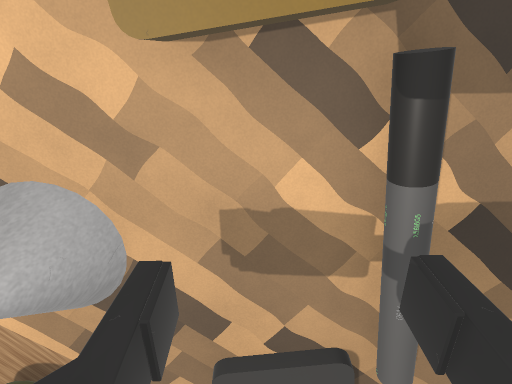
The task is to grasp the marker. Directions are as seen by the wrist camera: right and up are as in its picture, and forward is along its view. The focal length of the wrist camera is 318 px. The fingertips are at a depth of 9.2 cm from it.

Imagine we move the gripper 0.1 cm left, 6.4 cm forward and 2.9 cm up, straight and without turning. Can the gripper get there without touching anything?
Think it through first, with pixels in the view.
Path of the gripper's tip: [290, 286] to [273, 188]
Height above the table: 3.6 cm to -3.5 cm
After 2.1 cm, a finger hits the marker at [409, 220].
Answer: No

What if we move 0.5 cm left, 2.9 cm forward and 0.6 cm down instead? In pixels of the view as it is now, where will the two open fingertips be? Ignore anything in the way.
[181, 280] and [355, 276]
